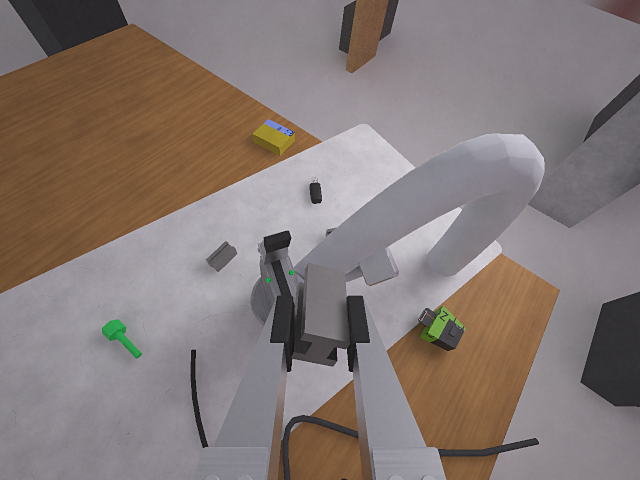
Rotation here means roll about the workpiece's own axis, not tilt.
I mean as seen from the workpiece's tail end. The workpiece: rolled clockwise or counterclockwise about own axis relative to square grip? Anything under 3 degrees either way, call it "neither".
clockwise
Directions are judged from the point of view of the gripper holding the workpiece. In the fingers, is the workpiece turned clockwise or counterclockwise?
clockwise
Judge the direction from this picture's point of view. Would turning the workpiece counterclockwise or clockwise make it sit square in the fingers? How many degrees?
counterclockwise, 20 degrees
